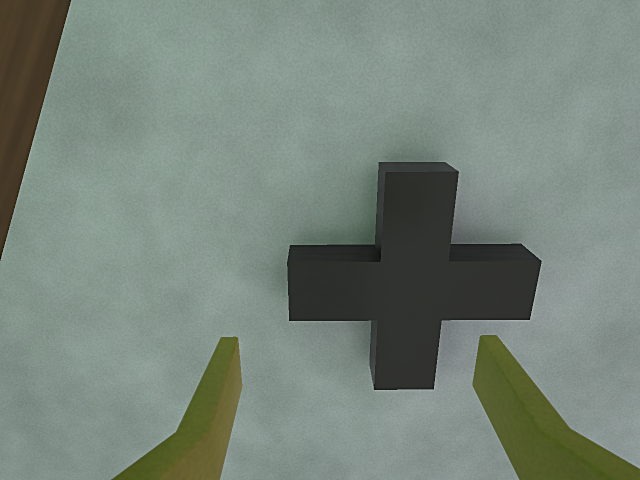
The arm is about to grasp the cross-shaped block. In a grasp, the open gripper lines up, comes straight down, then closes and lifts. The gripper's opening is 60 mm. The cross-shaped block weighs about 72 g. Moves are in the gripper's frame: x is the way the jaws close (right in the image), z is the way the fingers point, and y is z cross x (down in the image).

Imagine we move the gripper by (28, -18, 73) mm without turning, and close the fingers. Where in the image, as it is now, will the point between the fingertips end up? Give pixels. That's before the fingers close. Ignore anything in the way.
(412, 208)

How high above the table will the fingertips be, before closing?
6 mm

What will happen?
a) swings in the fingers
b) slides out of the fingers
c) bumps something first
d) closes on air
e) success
e
